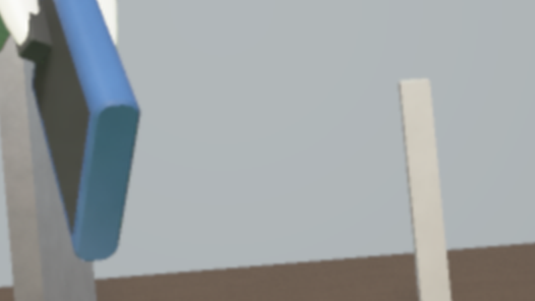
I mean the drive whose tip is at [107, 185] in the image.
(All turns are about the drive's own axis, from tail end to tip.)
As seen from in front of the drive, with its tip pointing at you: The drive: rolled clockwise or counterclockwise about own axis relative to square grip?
Counterclockwise
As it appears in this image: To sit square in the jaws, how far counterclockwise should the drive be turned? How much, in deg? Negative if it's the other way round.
-25
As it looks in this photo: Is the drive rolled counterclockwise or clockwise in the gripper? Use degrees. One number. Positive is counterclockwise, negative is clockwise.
+25
